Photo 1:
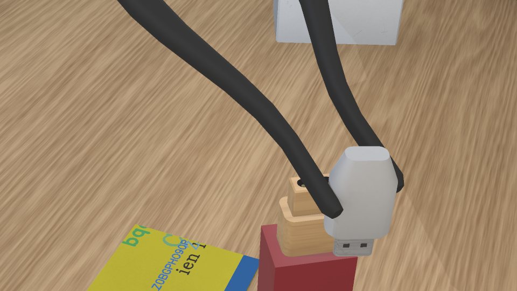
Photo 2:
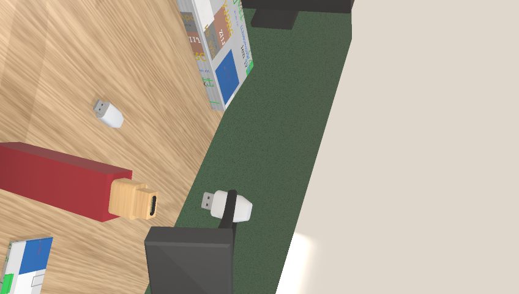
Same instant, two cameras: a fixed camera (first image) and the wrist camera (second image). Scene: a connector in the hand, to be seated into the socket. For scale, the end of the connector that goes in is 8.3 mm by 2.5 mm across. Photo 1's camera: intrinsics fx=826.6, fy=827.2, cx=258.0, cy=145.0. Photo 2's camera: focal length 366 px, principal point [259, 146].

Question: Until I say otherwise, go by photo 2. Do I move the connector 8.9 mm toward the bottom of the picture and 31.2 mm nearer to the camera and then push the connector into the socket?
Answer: Not yet. Turn the connector 8.4° anticlockwise, as seen from its rear end. Then make that move, and slide it straight in.
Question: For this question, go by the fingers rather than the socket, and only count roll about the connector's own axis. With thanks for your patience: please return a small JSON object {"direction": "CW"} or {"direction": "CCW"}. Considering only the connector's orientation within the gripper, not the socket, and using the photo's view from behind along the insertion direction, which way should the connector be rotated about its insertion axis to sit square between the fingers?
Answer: {"direction": "CCW"}
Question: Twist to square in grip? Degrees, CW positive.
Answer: -27.9°
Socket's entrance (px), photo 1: [315, 181]
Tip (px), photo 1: [352, 252]
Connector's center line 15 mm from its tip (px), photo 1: [360, 198]
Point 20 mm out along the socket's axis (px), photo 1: [322, 114]
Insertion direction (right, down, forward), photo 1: [-0.04, 0.81, 0.59]
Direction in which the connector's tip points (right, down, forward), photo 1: [-0.04, 0.81, 0.59]
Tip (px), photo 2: [203, 199]
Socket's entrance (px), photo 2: [153, 205]
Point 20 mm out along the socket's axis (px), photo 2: [192, 216]
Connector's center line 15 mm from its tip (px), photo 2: [229, 206]
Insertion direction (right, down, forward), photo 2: [-0.92, -0.18, 0.35]
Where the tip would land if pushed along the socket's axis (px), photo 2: [192, 196]
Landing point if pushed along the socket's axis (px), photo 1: [348, 275]
